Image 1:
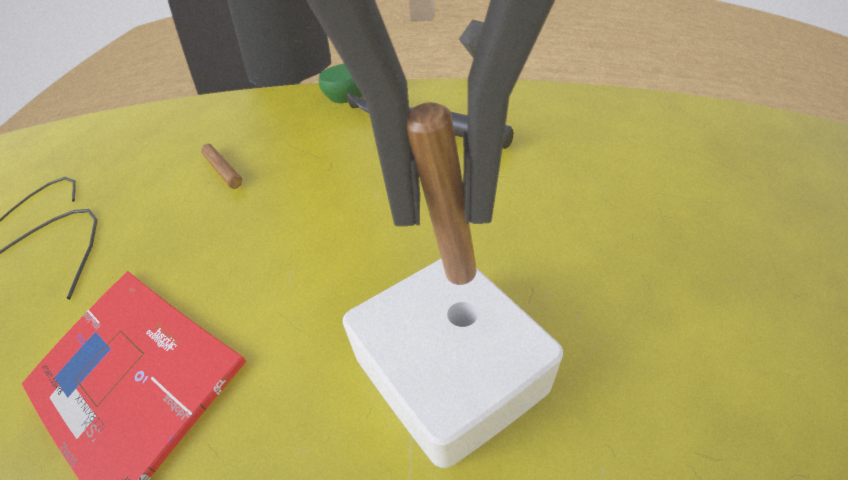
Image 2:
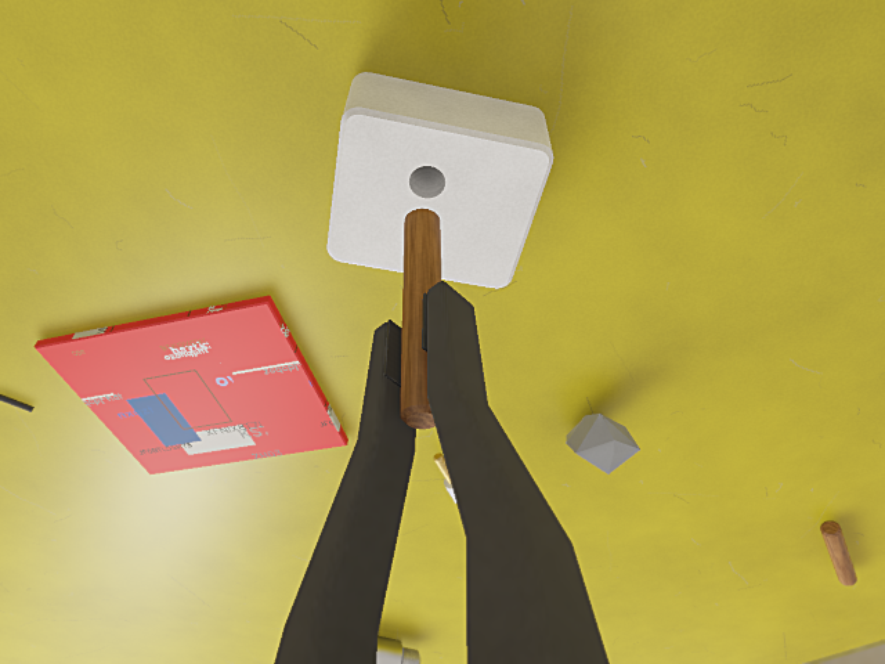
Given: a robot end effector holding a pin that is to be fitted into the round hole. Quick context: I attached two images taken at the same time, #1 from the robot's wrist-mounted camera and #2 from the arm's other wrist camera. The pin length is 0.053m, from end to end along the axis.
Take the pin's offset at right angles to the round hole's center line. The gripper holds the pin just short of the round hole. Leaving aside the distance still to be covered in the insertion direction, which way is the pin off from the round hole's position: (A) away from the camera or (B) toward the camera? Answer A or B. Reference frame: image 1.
A
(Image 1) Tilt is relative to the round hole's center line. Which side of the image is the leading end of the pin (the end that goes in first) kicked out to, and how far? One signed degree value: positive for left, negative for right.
-6°
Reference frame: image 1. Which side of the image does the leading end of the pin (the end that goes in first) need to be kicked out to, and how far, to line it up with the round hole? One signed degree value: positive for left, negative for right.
6°
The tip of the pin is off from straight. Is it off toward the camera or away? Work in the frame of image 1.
away
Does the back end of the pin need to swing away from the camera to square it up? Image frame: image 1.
Yes
